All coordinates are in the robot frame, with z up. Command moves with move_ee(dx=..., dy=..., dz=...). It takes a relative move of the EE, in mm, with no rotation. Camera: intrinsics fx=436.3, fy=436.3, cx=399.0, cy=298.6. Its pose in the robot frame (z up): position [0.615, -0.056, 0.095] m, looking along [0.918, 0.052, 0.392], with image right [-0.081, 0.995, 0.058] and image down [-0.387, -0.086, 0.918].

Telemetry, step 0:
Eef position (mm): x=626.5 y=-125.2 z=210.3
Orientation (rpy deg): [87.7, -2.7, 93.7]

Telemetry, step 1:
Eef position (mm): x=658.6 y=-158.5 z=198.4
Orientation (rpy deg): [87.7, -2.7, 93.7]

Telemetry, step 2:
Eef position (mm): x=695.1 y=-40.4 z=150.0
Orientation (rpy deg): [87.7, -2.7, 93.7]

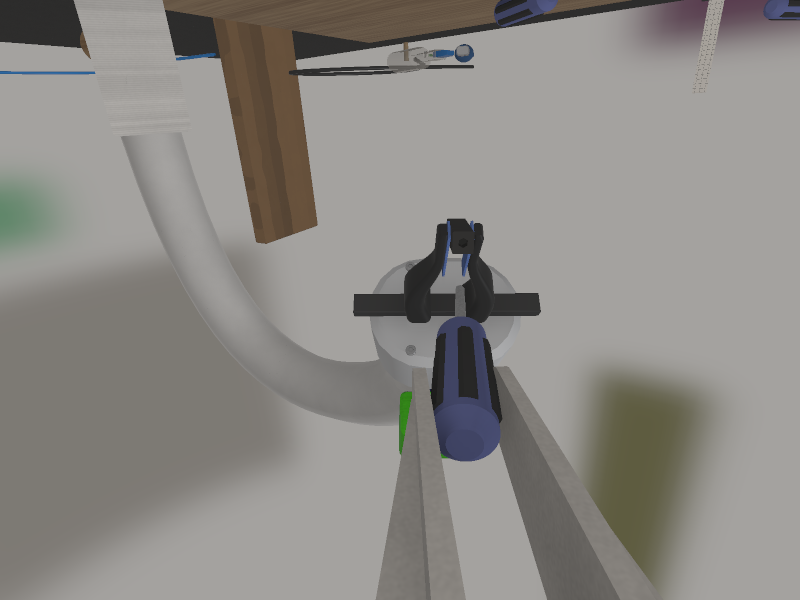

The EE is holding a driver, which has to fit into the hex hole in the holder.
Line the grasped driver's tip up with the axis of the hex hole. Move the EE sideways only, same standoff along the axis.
move_ee(dx=0.4, dy=1.7, dz=-14.7)
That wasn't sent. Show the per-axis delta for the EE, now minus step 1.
x=36.5 y=118.1 z=-48.4
